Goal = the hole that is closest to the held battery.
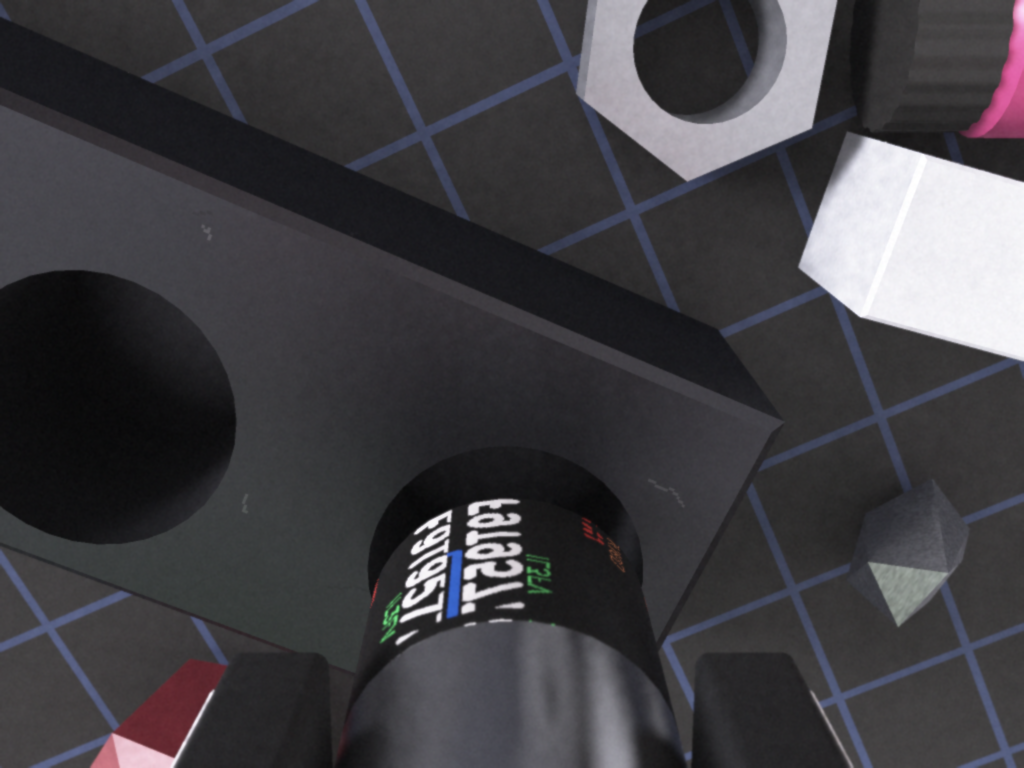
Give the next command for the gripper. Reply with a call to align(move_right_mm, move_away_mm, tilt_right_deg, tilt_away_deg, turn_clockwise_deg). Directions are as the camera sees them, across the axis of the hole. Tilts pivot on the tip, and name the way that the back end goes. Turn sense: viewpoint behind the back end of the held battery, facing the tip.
align(-0.3, -0.5, 0, 0, 0)

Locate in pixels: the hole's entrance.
(505, 574)

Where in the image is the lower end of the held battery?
(508, 623)

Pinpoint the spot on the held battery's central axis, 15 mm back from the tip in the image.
(509, 696)

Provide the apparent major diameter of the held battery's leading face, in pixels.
275

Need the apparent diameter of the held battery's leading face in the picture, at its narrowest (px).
241

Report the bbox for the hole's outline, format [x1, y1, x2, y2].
[367, 446, 642, 693]

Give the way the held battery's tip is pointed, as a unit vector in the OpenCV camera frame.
[-0.01, -0.31, 0.95]

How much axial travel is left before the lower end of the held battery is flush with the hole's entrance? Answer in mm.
11.3 mm

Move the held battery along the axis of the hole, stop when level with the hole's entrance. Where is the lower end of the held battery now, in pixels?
(507, 578)

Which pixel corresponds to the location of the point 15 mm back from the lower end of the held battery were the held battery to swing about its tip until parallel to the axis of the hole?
(509, 696)

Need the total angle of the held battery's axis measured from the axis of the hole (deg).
0
